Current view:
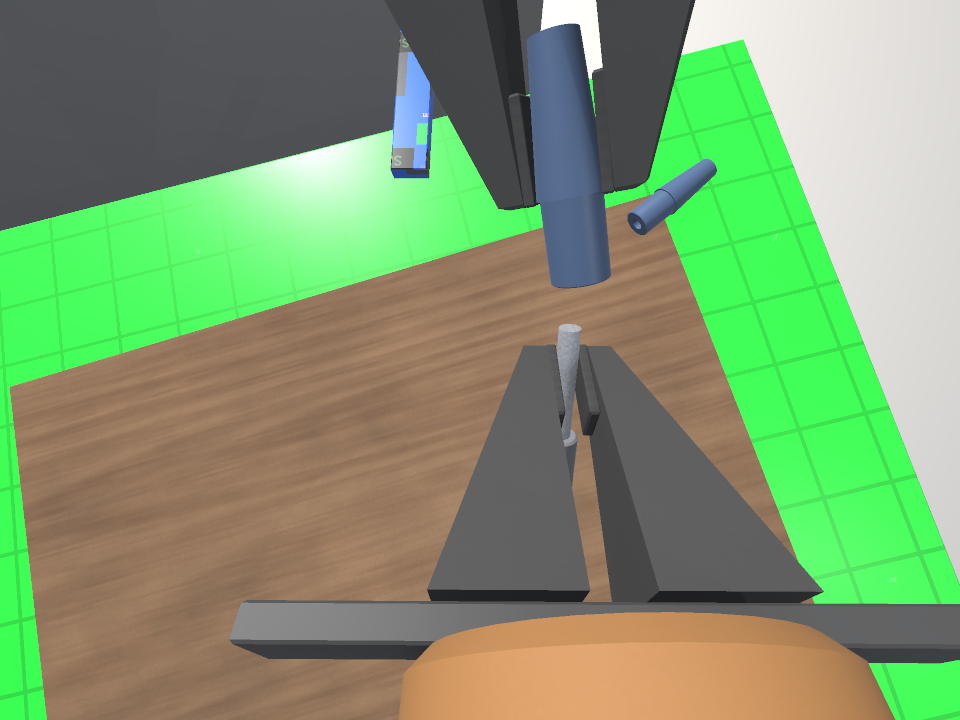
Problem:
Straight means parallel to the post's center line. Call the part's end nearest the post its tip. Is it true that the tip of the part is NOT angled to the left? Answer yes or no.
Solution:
yes
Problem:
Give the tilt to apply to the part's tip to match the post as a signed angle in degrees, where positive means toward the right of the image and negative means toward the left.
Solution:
-11.6°
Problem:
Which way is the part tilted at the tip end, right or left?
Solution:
Right
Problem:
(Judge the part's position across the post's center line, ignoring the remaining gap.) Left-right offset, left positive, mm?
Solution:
-1 mm
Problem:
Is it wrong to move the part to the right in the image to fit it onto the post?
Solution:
Yes
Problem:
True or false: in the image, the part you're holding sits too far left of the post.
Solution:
False
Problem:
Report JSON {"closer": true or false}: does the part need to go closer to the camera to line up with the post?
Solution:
{"closer": false}
